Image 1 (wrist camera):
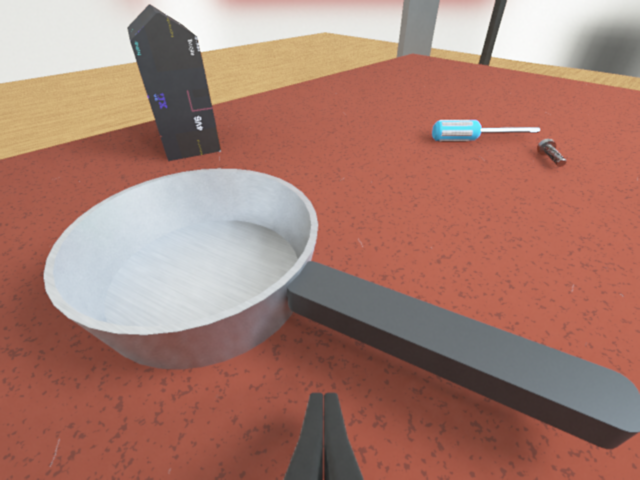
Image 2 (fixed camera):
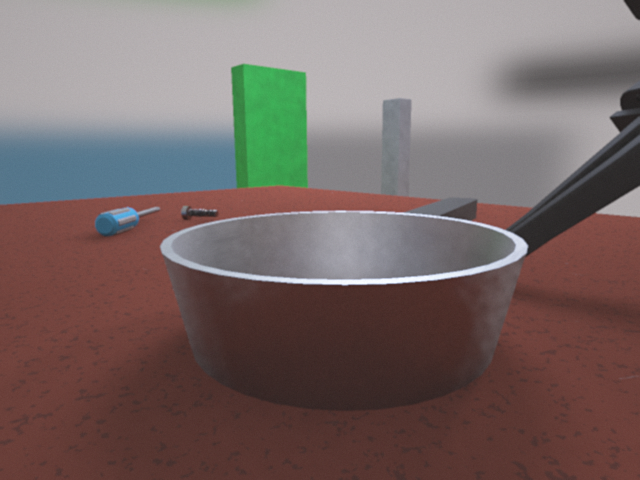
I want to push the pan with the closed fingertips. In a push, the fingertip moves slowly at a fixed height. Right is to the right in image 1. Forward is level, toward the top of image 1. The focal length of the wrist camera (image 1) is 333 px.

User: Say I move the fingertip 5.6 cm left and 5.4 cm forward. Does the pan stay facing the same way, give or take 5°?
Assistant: No.
